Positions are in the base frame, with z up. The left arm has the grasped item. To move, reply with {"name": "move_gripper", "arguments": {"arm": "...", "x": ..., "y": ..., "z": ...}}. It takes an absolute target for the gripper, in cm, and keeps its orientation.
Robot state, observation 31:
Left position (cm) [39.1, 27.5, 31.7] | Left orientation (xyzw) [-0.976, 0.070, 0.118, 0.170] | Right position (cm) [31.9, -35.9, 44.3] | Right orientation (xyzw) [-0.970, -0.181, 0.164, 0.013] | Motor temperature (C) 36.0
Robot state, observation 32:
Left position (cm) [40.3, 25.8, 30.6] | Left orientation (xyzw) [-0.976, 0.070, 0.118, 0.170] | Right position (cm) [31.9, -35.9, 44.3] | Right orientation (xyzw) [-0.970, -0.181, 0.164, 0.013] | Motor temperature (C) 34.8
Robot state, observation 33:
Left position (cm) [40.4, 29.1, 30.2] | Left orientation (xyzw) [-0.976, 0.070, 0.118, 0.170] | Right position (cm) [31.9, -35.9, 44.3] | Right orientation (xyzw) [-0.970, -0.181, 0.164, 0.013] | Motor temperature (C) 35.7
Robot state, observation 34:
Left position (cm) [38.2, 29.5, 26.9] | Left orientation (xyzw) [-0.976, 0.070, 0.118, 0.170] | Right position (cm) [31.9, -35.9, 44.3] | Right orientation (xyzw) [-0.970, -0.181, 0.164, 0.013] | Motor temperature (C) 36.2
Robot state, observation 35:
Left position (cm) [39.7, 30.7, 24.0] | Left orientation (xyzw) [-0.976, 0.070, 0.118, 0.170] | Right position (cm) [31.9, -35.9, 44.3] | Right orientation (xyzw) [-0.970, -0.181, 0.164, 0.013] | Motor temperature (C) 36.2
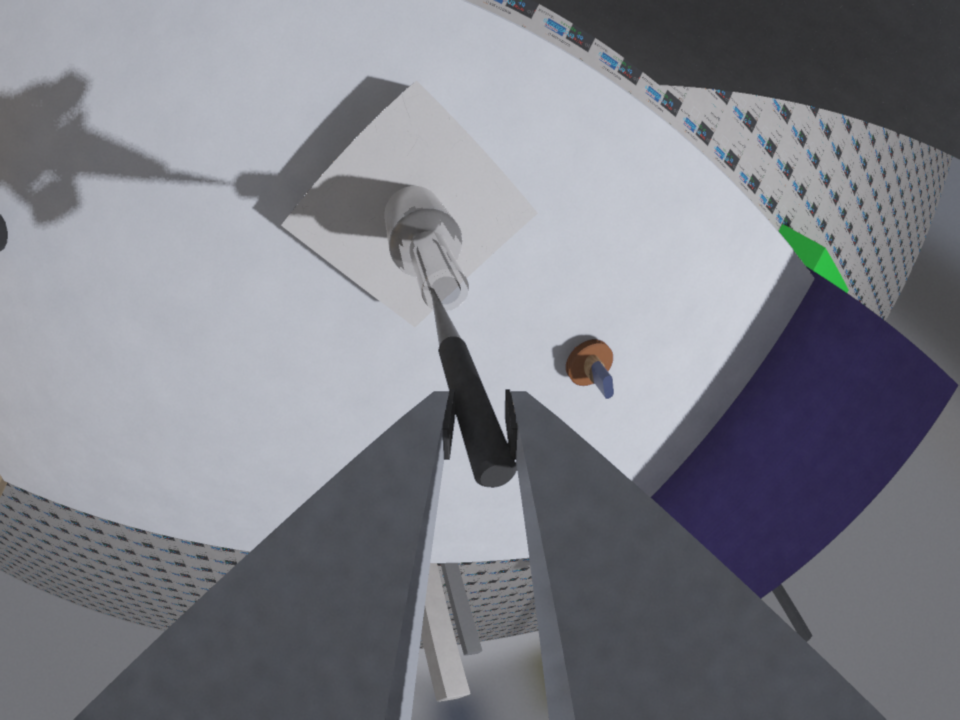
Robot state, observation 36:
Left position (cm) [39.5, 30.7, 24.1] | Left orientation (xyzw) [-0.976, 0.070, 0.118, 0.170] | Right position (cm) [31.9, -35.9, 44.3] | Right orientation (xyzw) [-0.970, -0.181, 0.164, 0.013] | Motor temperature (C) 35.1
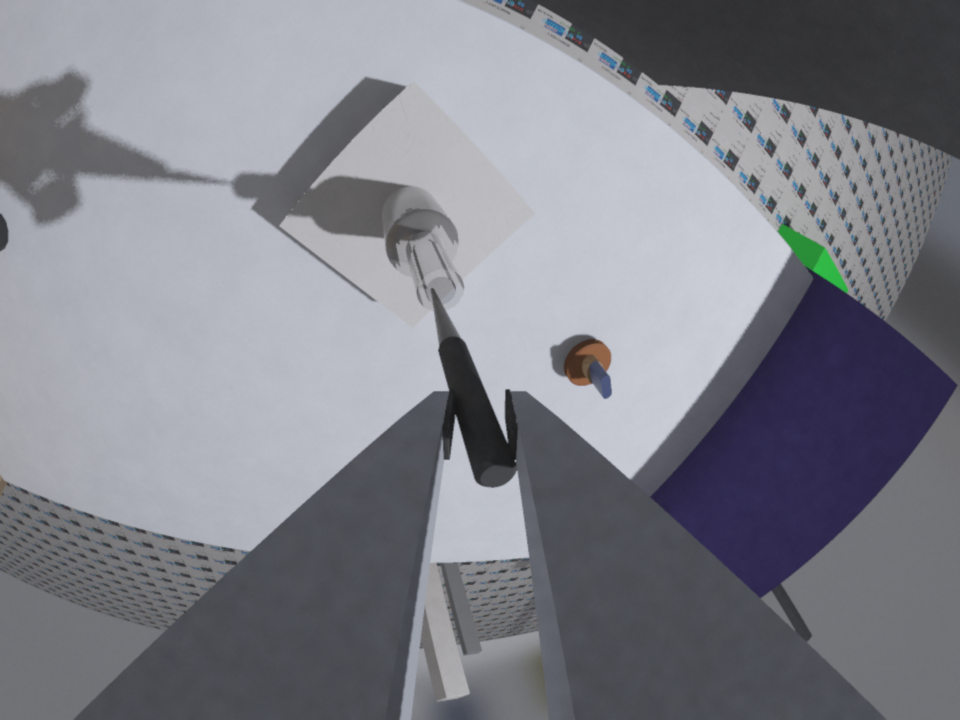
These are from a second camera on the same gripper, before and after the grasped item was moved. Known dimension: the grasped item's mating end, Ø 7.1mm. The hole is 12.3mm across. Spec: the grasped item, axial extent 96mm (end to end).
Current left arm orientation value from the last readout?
[-0.976, 0.070, 0.118, 0.170]
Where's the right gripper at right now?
[31.9, -35.9, 44.3]
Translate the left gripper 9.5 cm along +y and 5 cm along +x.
{"name": "move_gripper", "arguments": {"arm": "left", "x": 44.5, "y": 40.2, "z": 24.1}}
